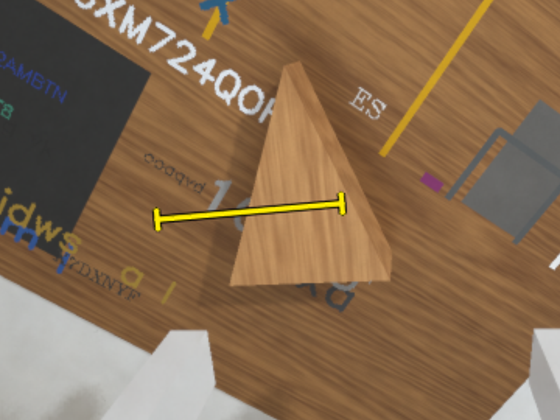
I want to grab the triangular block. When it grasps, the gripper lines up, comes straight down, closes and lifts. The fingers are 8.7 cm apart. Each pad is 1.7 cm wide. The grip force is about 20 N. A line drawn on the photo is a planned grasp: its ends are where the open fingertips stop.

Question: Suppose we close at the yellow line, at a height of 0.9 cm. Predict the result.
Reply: A finger hits the triangular block on the way in.
